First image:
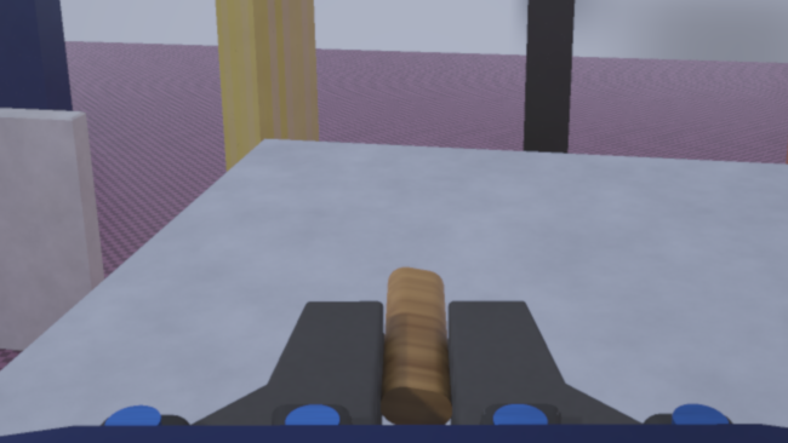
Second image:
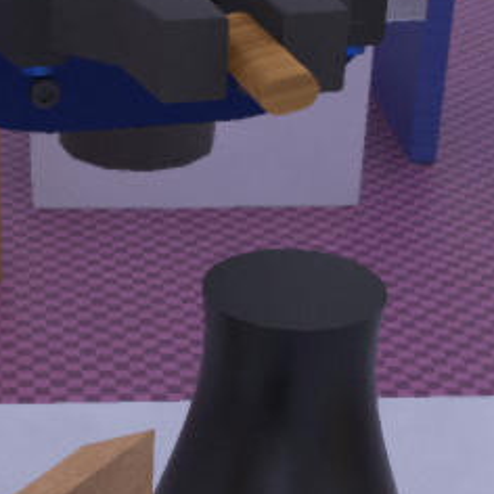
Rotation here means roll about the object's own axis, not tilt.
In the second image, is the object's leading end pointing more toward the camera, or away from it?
Toward
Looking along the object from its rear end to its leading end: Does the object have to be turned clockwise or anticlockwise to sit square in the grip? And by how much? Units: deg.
11° anticlockwise
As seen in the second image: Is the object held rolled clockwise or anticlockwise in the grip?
Anticlockwise
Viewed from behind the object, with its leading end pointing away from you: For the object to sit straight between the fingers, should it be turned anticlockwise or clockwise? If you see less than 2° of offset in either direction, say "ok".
Anticlockwise
